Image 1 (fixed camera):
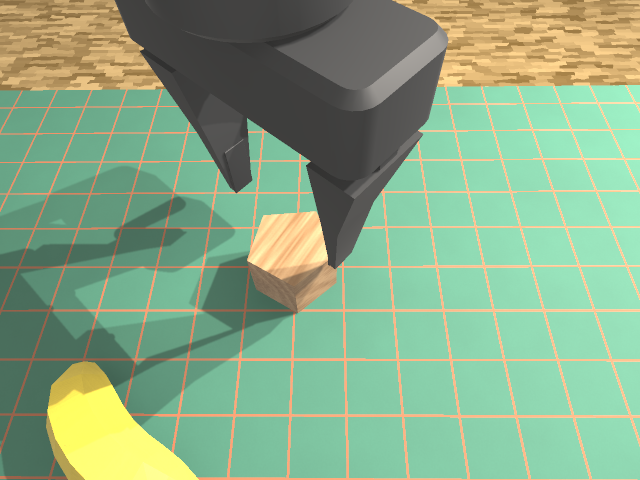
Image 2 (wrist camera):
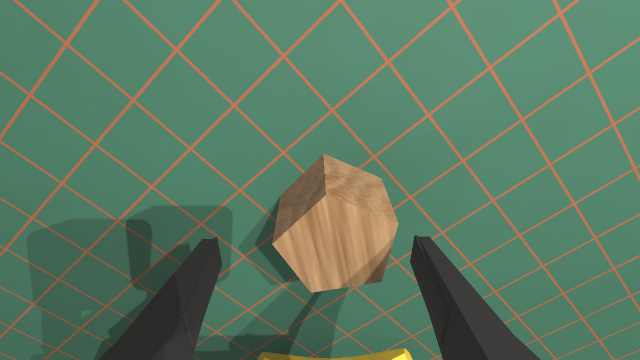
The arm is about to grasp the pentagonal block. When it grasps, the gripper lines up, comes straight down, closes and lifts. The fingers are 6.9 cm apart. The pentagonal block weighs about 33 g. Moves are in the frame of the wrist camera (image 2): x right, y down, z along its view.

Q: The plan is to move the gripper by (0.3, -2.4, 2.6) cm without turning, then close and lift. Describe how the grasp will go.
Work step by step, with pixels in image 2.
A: Open fingertips: (245, 183) and (402, 182)
Their height above the table: 0.9 cm
Way in: clear.
The fingers overlap it by 2.6 cm from their tips.
Width at the pads: 4.1 cm
Once gripped, the pads press on it about 20° from head-on.
Weight: about 33 g
Center of mass: (335, 222), 1.5 cm horizontally from the middle of where it's gripped
The pads can hold that.
Answer: It's held firmly, and lifts cleanly.

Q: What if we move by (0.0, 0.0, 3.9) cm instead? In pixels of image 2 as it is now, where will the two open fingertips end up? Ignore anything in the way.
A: (244, 233) and (389, 231)

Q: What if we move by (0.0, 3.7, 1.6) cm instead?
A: (232, 333) and (400, 330)

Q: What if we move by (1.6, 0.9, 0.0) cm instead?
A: (264, 275) and (455, 272)

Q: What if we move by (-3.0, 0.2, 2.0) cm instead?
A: (163, 244) and (327, 242)

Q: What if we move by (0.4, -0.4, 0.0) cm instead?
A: (230, 239) and (421, 237)

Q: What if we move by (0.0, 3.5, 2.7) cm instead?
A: (238, 318) and (395, 315)

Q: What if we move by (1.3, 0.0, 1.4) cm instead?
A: (263, 243) and (434, 241)
